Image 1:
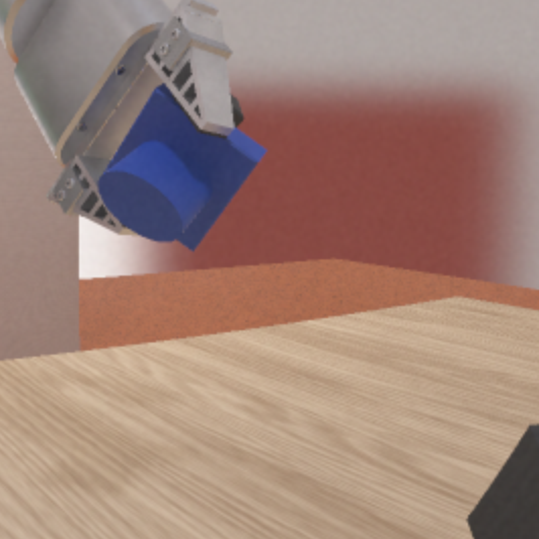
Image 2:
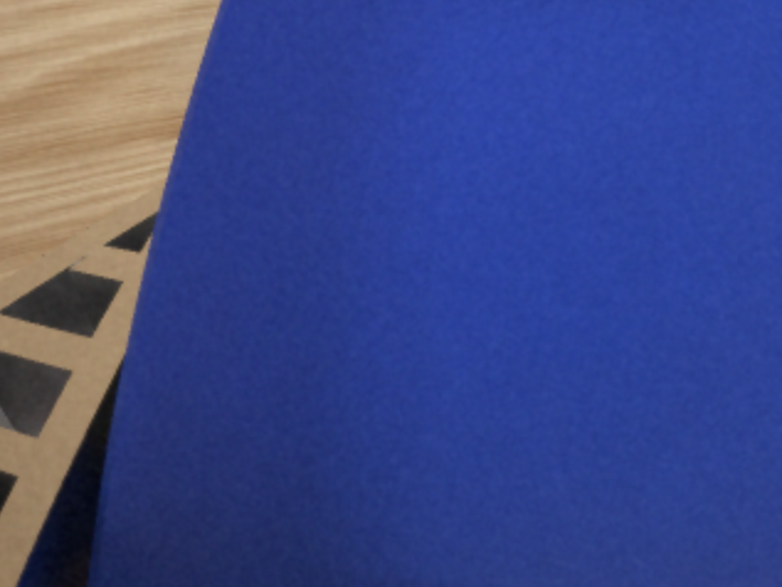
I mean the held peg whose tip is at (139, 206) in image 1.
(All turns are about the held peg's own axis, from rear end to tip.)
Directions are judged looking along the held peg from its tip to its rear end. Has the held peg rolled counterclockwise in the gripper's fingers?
Yes
